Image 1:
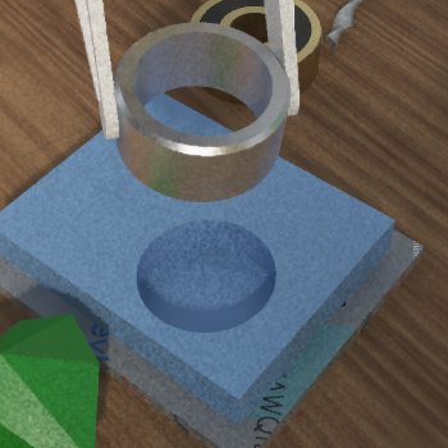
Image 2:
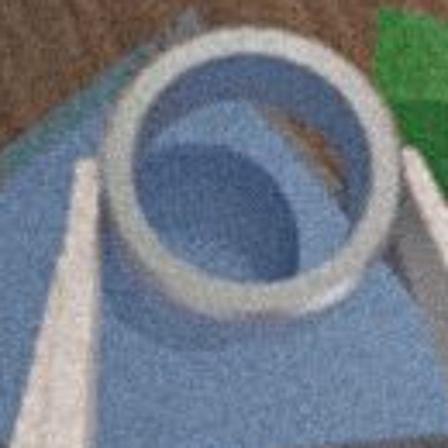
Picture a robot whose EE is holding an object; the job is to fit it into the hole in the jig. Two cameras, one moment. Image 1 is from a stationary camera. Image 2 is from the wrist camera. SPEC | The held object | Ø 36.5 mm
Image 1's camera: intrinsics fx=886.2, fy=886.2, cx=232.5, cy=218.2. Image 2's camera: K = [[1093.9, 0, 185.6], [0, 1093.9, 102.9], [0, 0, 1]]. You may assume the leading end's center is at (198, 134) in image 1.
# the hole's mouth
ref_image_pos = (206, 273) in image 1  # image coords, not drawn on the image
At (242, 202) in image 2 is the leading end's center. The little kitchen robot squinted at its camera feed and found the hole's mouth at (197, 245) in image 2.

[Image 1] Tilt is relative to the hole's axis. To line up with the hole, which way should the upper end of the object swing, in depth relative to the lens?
Away from the lens
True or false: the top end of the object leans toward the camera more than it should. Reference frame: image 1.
True
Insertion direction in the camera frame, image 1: [0.01, 0.64, 0.77]
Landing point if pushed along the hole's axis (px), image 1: (206, 274)
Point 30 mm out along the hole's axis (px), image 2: (219, 224)
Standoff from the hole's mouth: 51.9 mm
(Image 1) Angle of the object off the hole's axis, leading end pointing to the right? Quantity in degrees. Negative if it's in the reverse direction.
-6
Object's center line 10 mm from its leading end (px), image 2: (247, 180)
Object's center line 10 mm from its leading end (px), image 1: (201, 104)
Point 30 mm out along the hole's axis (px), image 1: (202, 198)
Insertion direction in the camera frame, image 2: [-0.10, 0.23, 0.97]
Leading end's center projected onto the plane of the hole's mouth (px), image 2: (197, 243)
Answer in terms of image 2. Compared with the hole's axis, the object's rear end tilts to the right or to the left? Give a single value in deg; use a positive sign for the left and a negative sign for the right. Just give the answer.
+5
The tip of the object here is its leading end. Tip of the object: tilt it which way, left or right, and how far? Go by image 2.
5° to the left
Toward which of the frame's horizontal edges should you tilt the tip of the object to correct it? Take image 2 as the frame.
Toward the top edge
